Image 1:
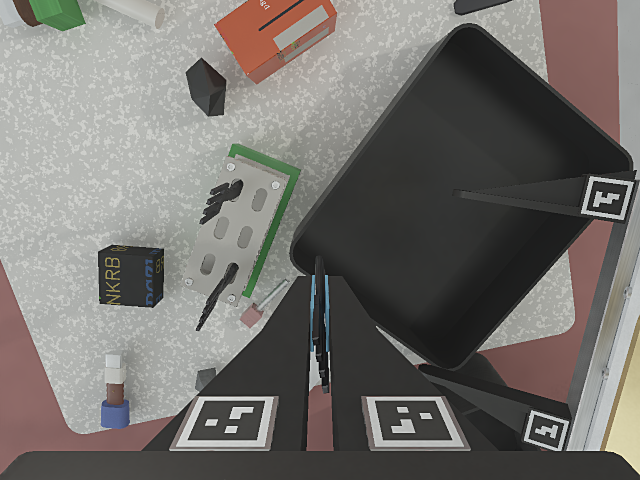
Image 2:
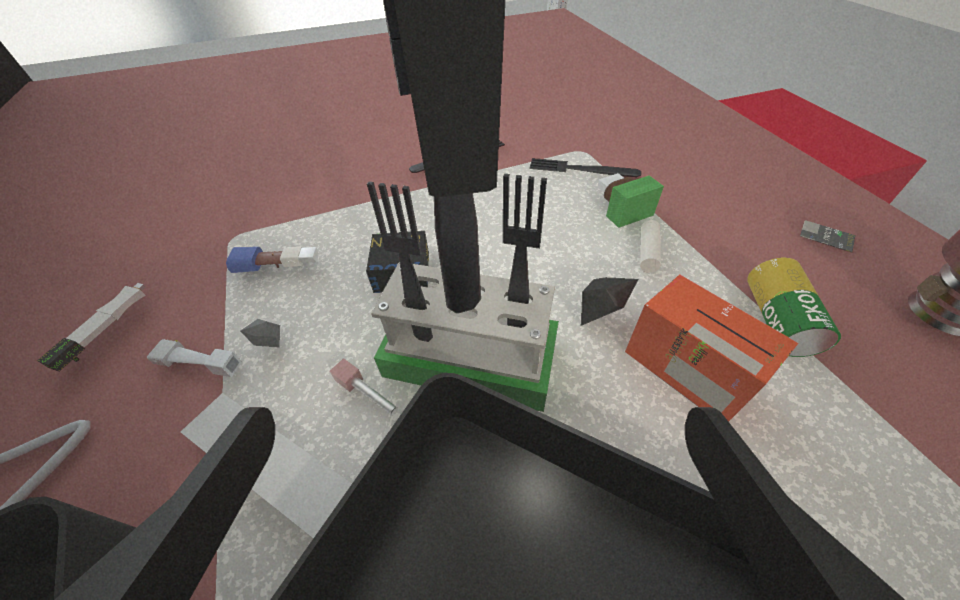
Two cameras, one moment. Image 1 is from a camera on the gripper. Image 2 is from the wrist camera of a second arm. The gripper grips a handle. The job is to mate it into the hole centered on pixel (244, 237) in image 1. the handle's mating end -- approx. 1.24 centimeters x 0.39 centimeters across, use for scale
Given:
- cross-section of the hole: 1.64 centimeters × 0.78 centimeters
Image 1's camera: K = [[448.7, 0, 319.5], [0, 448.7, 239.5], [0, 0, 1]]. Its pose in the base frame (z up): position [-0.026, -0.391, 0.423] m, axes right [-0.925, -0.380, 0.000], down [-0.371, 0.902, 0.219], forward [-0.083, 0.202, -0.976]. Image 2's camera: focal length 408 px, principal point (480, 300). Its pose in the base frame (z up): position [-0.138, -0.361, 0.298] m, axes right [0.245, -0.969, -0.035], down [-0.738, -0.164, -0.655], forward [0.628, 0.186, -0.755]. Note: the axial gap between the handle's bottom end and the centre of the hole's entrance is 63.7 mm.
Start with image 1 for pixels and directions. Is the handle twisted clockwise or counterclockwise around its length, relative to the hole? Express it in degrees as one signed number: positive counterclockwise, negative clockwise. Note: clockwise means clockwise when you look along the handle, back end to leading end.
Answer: 33

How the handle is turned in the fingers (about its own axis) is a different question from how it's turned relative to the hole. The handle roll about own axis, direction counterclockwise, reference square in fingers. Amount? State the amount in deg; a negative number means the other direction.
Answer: 10
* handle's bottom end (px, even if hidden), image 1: (320, 264)
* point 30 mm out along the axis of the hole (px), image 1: (236, 247)
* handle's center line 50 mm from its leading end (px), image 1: (320, 295)
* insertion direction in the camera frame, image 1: [0.00, -0.22, 0.98]
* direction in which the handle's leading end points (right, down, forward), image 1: [0.00, -0.22, 0.98]
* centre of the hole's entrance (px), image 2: (463, 311)
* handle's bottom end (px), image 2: (464, 309)
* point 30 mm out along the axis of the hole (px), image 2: (459, 273)
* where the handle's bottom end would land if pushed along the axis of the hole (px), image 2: (473, 396)
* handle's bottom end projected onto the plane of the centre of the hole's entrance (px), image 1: (320, 238)

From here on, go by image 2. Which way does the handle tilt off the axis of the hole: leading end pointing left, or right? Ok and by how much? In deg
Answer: 0°

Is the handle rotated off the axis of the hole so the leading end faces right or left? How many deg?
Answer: 0°
